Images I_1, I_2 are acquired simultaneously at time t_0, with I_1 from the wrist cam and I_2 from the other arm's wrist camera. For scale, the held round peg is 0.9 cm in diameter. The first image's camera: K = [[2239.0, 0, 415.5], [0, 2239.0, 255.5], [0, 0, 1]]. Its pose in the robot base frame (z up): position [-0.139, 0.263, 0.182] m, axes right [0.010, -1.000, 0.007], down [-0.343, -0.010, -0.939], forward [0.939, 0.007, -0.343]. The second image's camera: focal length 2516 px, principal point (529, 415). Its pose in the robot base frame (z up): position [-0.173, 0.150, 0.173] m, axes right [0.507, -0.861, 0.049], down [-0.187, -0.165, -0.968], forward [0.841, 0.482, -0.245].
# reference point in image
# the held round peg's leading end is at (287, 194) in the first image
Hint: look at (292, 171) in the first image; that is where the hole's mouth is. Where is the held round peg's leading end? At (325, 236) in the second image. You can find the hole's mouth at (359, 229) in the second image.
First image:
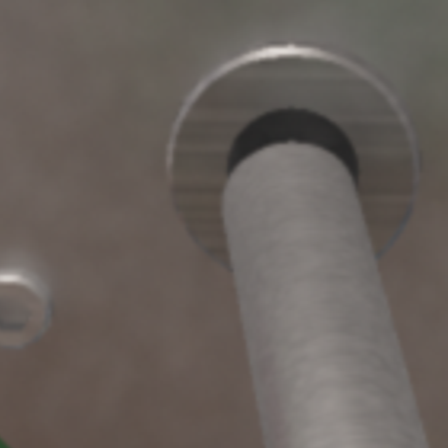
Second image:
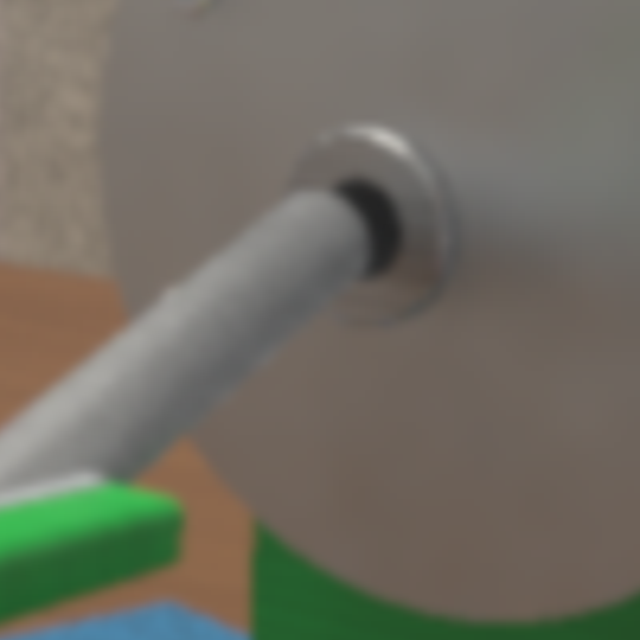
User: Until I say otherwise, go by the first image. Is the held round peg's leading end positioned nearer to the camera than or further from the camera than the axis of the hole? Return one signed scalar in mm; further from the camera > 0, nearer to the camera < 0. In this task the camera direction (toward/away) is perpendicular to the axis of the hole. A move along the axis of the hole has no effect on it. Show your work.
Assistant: The first image: tip at (287, 194), hole at (292, 171)
The second image: tip at (325, 236), hole at (359, 229)
Let g be the gap along the axis, d the offset away from the first image's camera, and s the offset to the right in the first image
s ≈ 0.0 mm
In the first image it looks 1.6 mm out along the axis: 0.31 g + 0.95 d = 1.6
In the second image it looks 3.0 mm out along the axis: 0.58 g + 0.4 d - 0.71 s = 3.0
Solving: g = 5.2 mm, d = 0.0 mm
Answer: 0.0

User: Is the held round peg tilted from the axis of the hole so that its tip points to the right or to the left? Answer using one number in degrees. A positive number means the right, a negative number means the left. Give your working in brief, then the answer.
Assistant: Tip at (287, 194)
20 mm back along its center line: (326, 365)
If it were straight, that would be at (265, 302)
The difference has a component of 73.0 px to the right
At about 16.89 px/mm, that's 73.0 / 16.89 = 4.3 mm
Its back end leans asin(4.3 / 20) = 12° that way, so its tip points to the left
Answer: -12

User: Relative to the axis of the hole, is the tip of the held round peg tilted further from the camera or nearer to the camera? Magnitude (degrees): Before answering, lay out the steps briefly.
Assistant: Tip at (287, 194)
20 mm back along its center line: (326, 365)
If it were straight, that would be at (265, 302)
The difference has a component of 54.2 px further from the camera
At about 15.62 px/mm, that's 54.2 / 15.62 = 3.5 mm
Its back end leans asin(3.5 / 20) = 10° that way, so its tip points nearer to the camera
Answer: nearer, 10 degrees

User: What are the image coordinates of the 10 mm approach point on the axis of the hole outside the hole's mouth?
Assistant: (283, 219)

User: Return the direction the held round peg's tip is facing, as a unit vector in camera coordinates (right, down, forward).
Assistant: [-0.17, -0.53, 0.83]

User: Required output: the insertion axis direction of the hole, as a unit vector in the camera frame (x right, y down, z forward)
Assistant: [0.01, -0.34, 0.94]

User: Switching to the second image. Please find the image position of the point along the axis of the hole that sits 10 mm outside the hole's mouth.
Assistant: (293, 244)

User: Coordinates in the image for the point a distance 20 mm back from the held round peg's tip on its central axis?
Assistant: (221, 325)

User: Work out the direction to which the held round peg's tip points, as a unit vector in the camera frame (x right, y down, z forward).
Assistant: [0.35, -0.42, 0.84]

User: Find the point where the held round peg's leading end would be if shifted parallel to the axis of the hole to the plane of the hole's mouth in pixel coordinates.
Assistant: (359, 228)

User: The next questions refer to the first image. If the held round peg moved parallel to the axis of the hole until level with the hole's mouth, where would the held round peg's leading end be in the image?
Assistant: (292, 171)
